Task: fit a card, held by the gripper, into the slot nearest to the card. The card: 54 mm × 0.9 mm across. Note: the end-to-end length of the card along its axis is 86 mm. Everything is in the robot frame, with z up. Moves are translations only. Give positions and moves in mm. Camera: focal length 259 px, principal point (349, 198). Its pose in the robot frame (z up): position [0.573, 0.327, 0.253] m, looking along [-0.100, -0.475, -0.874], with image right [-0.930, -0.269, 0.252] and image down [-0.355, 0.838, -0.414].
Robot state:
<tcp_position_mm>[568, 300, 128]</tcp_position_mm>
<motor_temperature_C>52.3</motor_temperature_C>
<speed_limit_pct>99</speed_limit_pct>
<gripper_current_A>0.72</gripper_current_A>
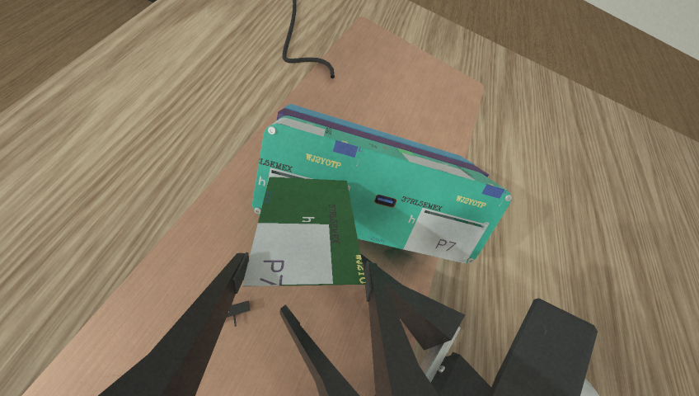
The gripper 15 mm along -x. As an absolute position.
[553, 300, 128]
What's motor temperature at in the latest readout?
52.3 C
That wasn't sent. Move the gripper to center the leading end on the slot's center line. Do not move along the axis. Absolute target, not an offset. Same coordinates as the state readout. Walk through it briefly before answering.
Now at [568, 300, 128]
Move by [0, 3, -4]
x: 568 + 0 = 568
y: 300 + 3 = 303
z: 128 - 4 = 124
Answer: [568, 303, 124]
